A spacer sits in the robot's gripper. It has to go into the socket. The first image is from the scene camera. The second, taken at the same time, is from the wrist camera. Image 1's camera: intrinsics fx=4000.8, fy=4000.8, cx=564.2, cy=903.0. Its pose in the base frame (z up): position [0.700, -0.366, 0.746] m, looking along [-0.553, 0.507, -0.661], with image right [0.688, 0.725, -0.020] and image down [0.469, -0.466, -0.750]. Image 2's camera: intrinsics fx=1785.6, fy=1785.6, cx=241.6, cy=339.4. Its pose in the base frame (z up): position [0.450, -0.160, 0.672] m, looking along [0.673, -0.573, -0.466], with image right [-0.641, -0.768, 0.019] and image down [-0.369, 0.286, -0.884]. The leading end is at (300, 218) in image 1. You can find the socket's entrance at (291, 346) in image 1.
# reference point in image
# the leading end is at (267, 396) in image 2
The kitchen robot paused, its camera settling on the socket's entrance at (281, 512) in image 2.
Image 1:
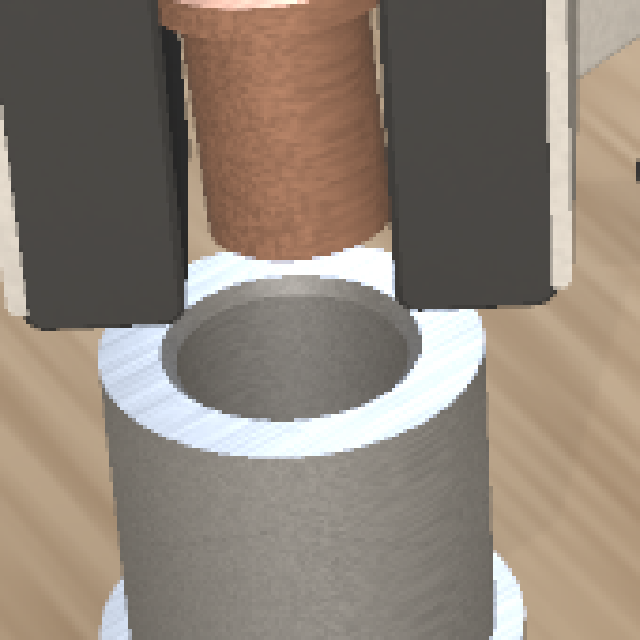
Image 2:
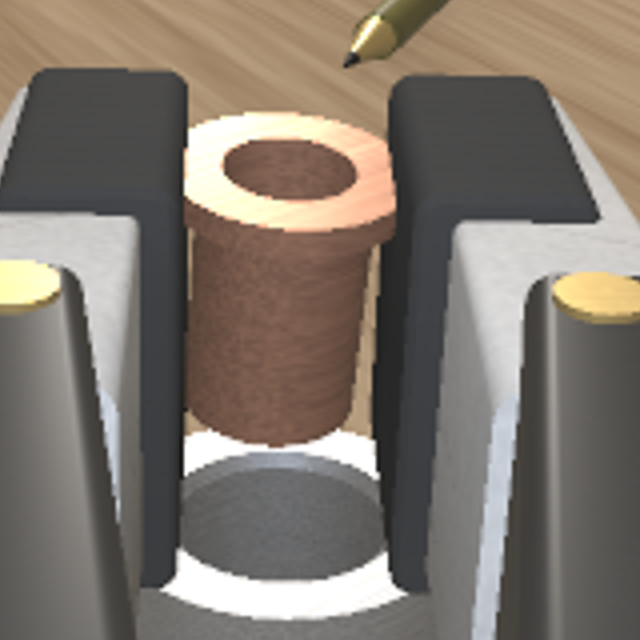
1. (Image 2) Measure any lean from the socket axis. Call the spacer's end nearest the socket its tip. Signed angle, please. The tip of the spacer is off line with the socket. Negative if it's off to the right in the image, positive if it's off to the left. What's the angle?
3.1°

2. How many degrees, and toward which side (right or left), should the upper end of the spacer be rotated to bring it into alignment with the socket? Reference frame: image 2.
3.1° to the left

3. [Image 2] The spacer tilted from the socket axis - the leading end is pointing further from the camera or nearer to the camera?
Further

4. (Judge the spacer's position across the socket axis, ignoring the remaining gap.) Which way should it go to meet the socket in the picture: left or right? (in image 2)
Right

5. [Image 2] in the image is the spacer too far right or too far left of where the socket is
too far left
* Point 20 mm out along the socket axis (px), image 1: (269, 70)
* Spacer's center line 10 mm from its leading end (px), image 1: (281, 70)
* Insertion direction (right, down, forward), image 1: [0.02, 0.75, 0.66]
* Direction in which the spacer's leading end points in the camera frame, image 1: [0.08, 0.80, 0.59]
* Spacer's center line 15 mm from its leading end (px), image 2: (286, 203)
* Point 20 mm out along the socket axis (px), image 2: (290, 256)
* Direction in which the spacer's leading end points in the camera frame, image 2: [-0.07, 0.84, 0.54]
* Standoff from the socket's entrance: 9 mm
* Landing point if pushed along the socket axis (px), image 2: (264, 512)
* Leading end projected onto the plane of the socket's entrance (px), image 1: (309, 344)
